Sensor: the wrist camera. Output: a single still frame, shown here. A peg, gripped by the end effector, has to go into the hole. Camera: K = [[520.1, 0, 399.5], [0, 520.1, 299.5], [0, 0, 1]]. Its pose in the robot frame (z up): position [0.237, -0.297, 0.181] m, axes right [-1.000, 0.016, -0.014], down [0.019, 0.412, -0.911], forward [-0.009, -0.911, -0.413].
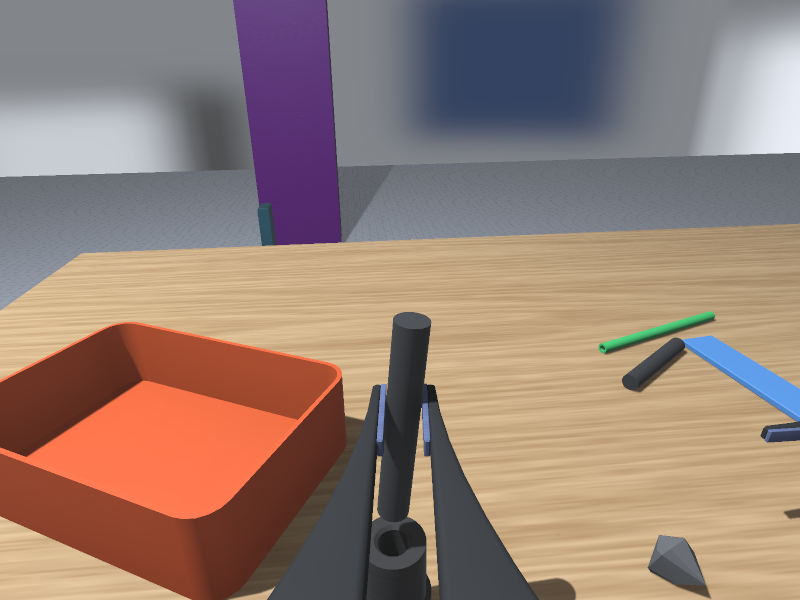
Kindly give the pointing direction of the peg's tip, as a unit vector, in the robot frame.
[0.09, 0.00, -1.00]
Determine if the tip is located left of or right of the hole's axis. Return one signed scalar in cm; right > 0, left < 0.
0.02
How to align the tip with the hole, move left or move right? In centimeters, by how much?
left, 0.02 cm
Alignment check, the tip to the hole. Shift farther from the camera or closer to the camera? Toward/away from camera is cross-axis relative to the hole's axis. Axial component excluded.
closer
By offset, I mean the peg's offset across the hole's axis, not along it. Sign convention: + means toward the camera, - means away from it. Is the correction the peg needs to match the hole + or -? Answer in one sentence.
The correction is +.
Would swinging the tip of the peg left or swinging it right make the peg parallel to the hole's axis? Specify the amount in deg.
right, 5.4°
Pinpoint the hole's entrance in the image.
(393,540)
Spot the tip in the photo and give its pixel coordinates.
(393,509)
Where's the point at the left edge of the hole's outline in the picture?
(377,541)
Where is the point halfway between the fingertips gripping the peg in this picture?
(403,390)
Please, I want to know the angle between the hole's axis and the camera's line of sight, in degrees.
40.8°
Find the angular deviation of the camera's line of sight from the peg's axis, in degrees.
43.9°
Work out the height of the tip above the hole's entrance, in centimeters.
1.34 cm
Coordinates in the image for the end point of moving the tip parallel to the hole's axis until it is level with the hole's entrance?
(393,537)
